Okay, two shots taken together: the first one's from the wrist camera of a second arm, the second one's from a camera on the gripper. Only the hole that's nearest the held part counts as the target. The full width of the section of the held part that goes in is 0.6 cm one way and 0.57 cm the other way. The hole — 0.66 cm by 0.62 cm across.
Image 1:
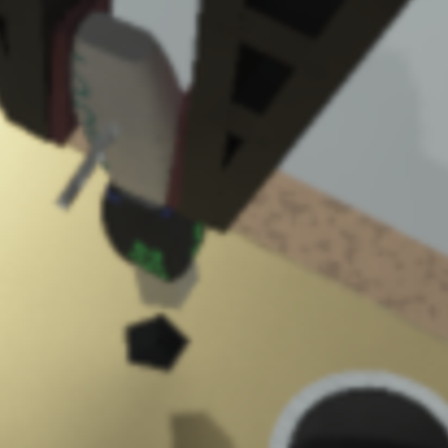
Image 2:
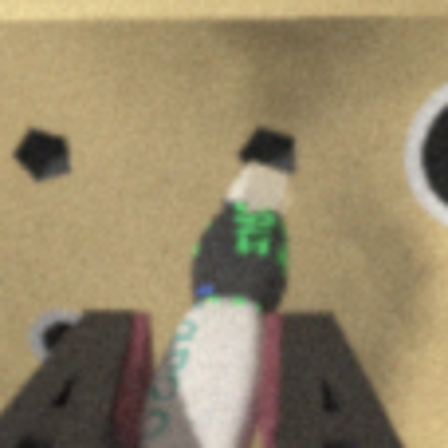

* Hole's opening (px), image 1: [154, 343]
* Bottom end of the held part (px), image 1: [166, 285]
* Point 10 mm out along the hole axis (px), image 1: [164, 290]
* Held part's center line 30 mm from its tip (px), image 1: [130, 107]
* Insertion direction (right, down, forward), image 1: [0.00, 0.44, 0.90]
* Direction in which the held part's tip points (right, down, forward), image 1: [0.19, 0.38, 0.91]
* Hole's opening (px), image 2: [269, 155]
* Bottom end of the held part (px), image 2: [263, 186]
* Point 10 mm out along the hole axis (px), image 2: [266, 202]
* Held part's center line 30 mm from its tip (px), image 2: [203, 407]
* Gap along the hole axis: 9 mm
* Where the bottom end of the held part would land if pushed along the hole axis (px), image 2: [266, 145]
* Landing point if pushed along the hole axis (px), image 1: [158, 332]
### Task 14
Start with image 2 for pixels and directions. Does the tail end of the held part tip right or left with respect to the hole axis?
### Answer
Left
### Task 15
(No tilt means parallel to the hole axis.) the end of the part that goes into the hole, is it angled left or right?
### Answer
right
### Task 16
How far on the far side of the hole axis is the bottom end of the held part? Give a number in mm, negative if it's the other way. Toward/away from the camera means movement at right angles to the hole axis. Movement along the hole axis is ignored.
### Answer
-1
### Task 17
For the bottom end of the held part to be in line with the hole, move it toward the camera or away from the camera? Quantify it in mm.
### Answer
Away, 1 mm
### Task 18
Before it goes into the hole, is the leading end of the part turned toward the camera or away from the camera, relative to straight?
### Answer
toward
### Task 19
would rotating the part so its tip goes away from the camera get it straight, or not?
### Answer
yes
